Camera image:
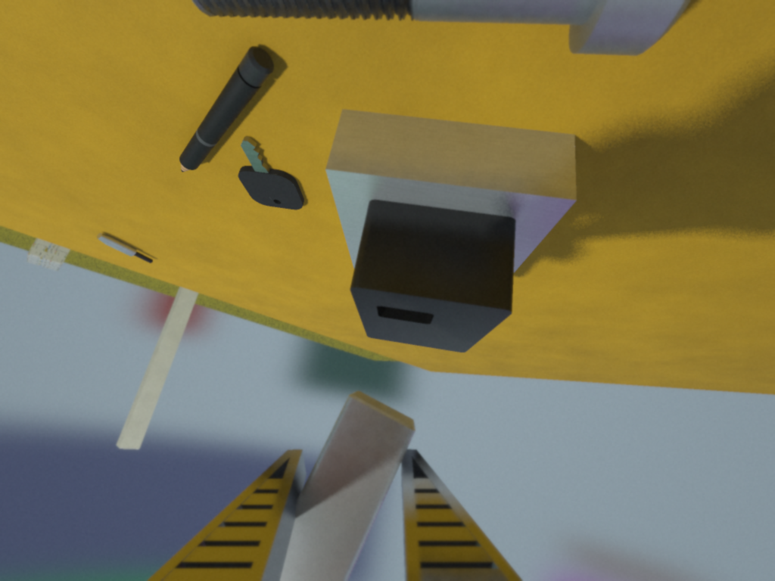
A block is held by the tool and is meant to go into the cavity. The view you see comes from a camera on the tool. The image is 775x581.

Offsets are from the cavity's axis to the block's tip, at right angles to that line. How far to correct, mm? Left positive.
-1.9 mm

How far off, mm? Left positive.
1.9 mm

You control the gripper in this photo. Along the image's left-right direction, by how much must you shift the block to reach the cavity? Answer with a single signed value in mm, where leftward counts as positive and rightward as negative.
-1.9 mm

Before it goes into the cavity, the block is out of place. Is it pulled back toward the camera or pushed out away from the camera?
Pulled back

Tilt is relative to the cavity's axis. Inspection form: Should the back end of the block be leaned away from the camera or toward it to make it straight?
The back end should be leaned 8° toward the camera.

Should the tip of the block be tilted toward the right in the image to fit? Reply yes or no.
no
